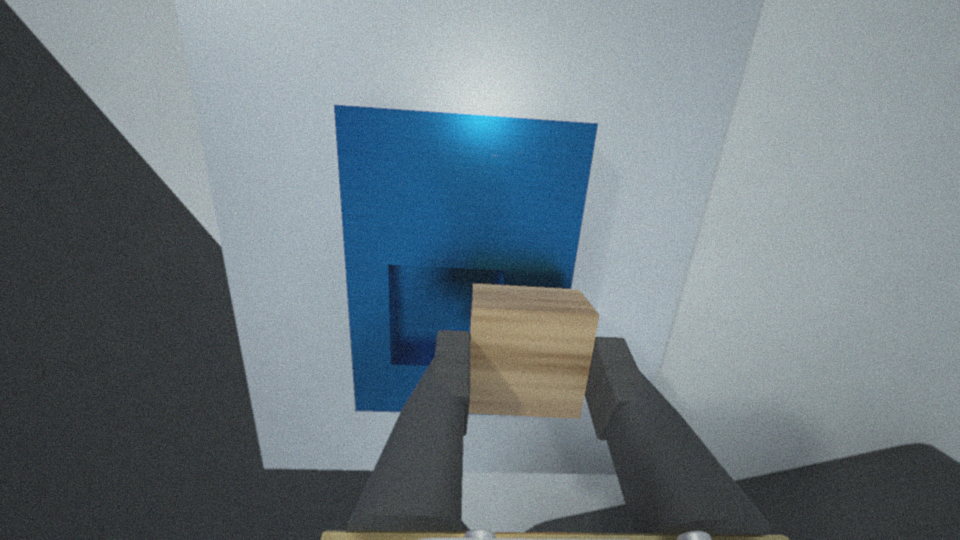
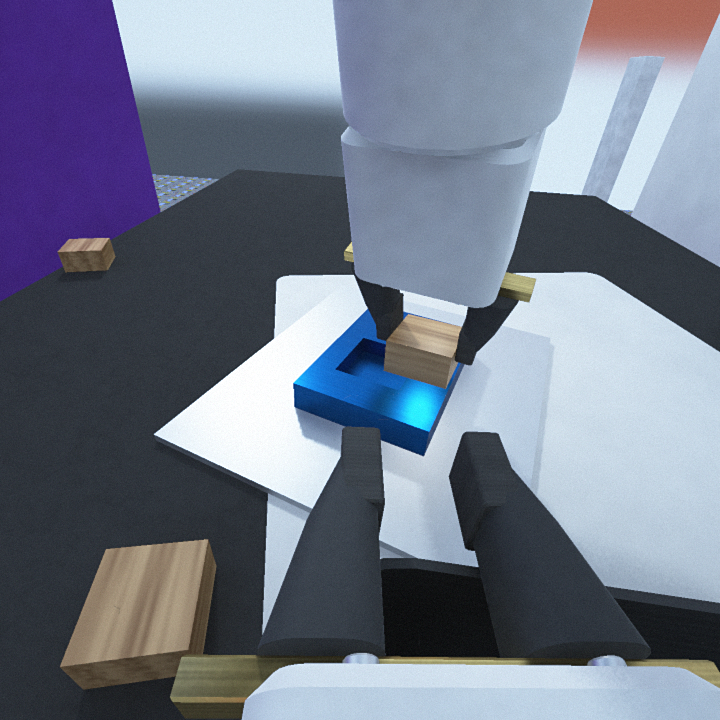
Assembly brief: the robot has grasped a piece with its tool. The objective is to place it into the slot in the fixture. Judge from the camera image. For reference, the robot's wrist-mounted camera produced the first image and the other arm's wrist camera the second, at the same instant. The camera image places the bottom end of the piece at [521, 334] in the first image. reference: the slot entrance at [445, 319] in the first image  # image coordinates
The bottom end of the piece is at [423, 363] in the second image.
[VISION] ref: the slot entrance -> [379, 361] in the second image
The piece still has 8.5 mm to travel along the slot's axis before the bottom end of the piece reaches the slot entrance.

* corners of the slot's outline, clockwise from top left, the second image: [363, 337], [421, 354], [398, 390], [335, 369]
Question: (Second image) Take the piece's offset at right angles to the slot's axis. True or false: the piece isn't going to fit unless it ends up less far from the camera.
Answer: False
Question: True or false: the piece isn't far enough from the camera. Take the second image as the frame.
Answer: True
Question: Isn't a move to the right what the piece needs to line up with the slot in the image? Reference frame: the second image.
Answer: No
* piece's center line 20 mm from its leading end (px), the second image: [428, 334]
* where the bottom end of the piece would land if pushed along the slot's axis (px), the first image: [518, 323]
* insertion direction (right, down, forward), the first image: [-0.03, -0.34, 0.94]
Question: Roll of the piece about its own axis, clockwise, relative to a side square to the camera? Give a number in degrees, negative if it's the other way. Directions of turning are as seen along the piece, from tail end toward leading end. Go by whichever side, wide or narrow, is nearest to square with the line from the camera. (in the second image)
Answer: 13
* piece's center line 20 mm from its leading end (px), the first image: [529, 366]
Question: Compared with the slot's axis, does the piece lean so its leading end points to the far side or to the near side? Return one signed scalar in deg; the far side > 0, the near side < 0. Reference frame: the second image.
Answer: -2
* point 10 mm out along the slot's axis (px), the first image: [443, 332]
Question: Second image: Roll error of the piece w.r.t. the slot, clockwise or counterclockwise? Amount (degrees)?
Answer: 0 deg
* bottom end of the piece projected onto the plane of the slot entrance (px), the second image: [421, 375]
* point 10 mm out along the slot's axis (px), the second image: [381, 348]
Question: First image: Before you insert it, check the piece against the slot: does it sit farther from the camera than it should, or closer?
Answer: Farther
